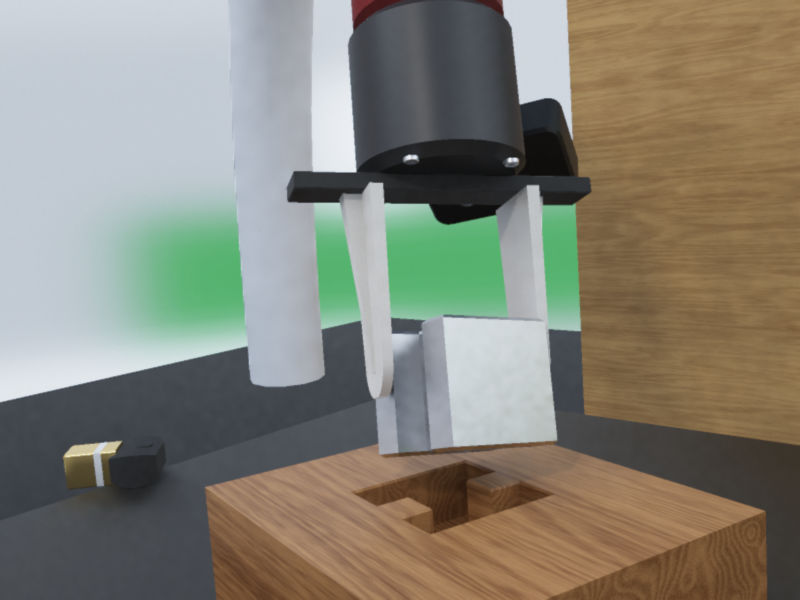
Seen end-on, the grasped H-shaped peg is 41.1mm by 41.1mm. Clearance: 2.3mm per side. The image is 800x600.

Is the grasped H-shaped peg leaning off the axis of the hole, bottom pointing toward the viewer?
yes
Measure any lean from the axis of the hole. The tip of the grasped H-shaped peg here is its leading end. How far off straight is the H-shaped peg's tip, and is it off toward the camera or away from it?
18°, toward the camera
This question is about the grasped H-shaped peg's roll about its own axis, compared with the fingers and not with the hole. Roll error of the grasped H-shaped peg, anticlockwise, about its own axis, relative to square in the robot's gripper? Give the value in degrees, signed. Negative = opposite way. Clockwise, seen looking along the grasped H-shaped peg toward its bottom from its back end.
18
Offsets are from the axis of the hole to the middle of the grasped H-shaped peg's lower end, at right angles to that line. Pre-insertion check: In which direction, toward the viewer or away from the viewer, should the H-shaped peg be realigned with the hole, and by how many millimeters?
Toward the viewer, 5.1 mm
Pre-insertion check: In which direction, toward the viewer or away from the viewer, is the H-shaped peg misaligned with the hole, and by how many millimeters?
Away from the viewer, 5.1 mm
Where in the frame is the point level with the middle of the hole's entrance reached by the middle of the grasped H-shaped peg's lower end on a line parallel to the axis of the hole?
(469,486)
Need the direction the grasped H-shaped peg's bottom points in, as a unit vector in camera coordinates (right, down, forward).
[0.07, 0.98, -0.19]
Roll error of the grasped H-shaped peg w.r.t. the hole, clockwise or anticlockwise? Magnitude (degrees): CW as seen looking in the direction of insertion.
anticlockwise, 3°
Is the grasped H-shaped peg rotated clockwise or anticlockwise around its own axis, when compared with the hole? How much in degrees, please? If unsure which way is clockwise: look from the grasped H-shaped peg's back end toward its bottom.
anticlockwise, 3°
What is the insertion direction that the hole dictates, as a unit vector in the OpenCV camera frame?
[0.07, 0.99, 0.13]
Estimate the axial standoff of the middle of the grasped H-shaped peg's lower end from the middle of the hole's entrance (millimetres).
11.8 mm
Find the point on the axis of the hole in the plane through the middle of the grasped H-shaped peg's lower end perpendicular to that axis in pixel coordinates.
(447,457)
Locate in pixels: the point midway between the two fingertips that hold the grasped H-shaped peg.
(459,393)
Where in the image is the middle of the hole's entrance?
(450,493)
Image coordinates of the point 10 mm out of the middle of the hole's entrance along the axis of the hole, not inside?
(448,462)
